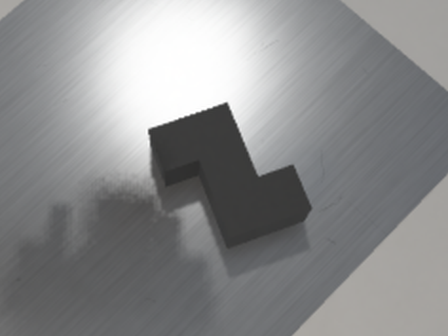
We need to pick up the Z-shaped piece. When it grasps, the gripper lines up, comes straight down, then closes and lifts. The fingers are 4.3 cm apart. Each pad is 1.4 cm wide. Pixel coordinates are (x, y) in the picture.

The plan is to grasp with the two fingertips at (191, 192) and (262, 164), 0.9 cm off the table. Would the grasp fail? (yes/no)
no
